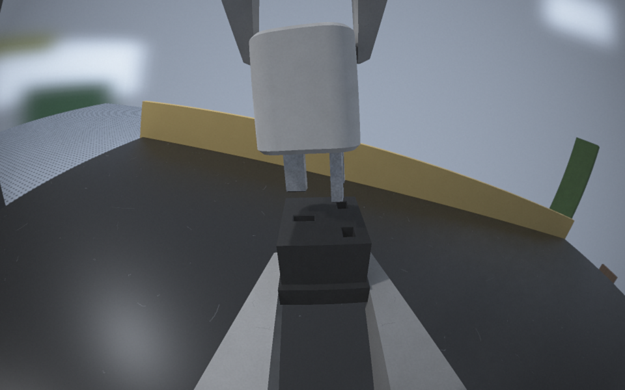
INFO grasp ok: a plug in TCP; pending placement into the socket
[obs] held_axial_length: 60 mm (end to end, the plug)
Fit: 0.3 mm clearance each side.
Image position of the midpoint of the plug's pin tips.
(315, 190)
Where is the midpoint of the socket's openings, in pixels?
(322, 217)
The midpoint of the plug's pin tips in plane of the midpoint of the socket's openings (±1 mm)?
no
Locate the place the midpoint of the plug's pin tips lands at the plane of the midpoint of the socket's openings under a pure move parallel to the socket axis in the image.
(315, 214)
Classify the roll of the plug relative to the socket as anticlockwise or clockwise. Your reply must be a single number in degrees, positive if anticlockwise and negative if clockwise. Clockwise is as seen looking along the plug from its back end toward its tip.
-8
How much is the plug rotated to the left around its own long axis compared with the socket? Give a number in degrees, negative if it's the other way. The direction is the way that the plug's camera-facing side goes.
8
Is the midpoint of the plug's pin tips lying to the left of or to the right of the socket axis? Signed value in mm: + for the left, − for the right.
3
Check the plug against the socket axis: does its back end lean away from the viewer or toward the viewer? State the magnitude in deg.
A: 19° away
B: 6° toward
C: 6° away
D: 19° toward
C
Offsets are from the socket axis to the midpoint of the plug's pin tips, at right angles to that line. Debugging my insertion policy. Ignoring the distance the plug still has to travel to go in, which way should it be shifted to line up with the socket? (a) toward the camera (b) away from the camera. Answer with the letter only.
a
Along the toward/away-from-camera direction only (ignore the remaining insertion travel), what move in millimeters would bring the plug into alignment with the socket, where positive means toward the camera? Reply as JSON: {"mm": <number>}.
{"mm": 3}
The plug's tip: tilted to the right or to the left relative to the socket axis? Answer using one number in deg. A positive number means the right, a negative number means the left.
2
